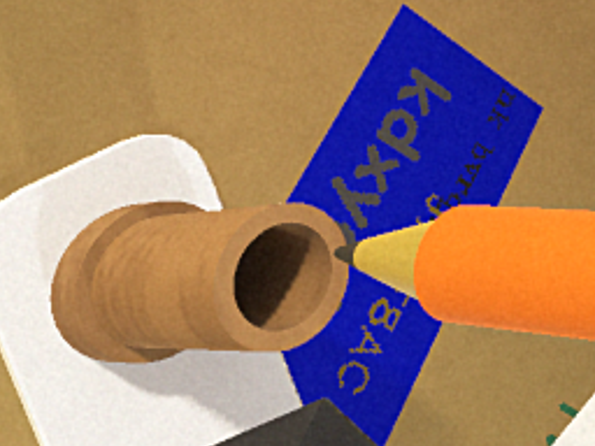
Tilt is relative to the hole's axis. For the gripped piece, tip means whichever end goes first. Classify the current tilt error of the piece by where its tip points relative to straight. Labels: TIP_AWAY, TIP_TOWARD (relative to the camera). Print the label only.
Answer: TIP_TOWARD
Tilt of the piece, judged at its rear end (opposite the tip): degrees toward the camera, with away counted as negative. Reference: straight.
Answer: -5.3°
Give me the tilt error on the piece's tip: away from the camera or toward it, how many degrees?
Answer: Toward the camera, 5.3°
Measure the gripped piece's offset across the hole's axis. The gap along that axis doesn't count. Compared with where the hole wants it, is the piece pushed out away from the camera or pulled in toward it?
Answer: Pulled in
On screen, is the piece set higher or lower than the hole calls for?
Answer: higher
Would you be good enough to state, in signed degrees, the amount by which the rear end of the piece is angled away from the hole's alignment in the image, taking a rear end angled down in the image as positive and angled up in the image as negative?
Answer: +4.4°
